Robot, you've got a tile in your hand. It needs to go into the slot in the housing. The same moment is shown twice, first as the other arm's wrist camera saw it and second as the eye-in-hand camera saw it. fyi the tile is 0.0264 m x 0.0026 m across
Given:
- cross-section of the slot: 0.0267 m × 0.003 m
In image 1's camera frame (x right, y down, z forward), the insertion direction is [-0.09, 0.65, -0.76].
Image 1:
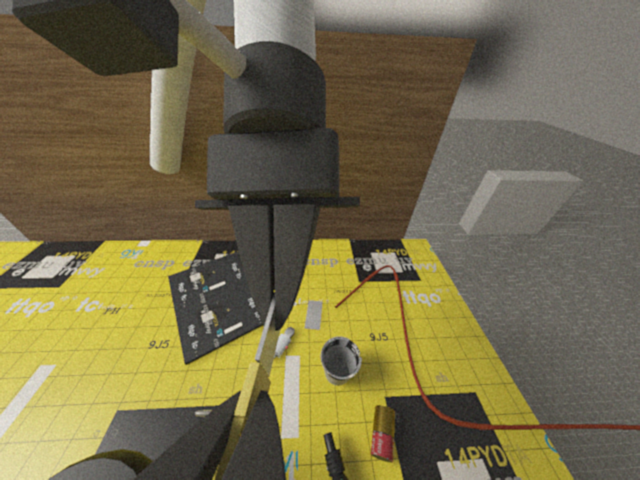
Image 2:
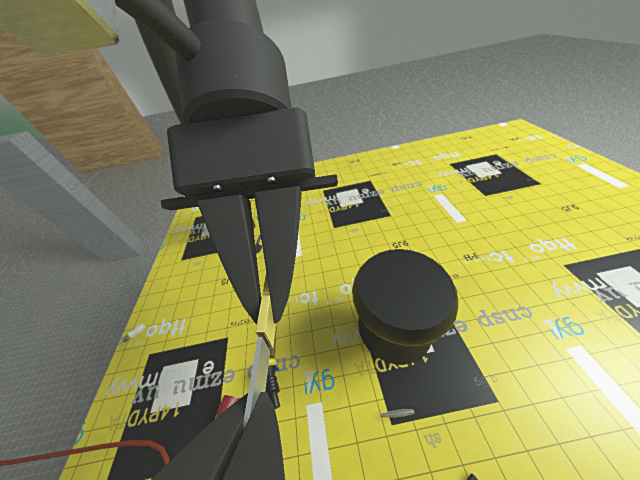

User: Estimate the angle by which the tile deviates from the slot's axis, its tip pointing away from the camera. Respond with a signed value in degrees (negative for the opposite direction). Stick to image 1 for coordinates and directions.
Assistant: 0

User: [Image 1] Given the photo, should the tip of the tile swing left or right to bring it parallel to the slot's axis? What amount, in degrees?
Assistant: 0°

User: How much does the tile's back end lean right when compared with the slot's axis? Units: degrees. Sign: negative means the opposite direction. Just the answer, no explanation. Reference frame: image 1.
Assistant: 0
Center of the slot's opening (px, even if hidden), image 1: [261, 372]
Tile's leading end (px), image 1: [262, 369]
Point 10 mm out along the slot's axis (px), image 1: [266, 355]
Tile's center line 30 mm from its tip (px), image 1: [274, 322]
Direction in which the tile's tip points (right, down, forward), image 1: [-0.09, 0.65, -0.76]
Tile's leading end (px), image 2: [264, 344]
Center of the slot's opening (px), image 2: [264, 340]
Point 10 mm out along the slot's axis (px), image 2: [262, 358]
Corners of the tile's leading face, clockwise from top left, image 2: [257, 336], [262, 336], [270, 351], [266, 351]
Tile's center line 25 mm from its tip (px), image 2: [257, 391]
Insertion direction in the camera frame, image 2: [-0.01, -0.74, 0.68]
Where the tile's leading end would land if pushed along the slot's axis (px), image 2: [264, 340]
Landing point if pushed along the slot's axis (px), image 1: [261, 372]
